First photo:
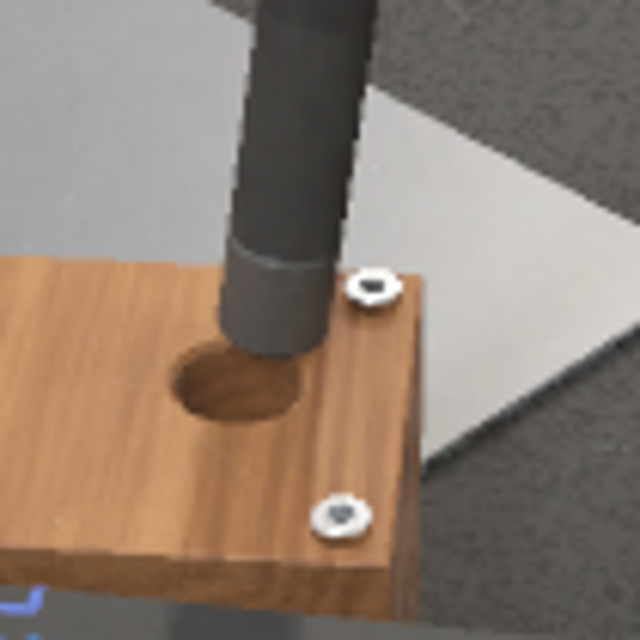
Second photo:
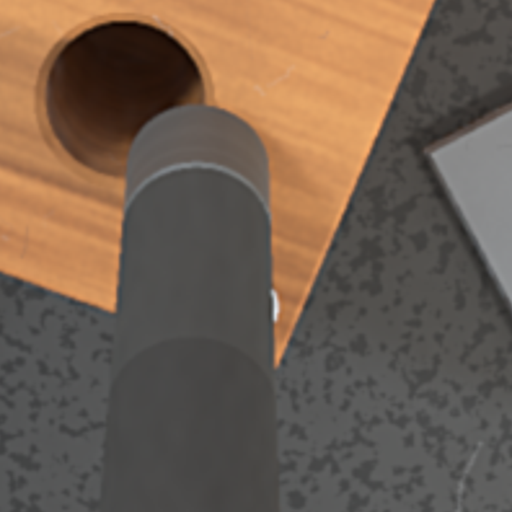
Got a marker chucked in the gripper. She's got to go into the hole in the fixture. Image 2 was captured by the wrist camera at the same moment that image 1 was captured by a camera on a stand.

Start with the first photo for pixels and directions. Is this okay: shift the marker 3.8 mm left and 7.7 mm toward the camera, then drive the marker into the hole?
No. Tilt the marker's tail end 7.5° left and 2.2° toward the camera, pivoting on its leading end. Then make that move, and push it straight in.

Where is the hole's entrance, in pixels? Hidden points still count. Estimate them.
[238, 379]

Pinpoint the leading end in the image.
[271, 331]

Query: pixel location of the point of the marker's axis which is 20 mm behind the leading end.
[292, 181]

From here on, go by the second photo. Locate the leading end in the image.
[198, 166]

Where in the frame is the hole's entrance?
[124, 102]

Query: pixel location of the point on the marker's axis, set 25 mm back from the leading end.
[194, 300]

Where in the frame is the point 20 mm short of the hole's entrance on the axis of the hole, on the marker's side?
[114, 171]

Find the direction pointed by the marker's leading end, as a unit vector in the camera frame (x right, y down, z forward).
[0.02, -0.57, 0.82]

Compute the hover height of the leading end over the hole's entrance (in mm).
0.9

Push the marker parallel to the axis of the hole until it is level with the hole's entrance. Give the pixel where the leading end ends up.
[198, 163]

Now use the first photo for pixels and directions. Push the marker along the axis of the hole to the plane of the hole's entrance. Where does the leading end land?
[271, 338]
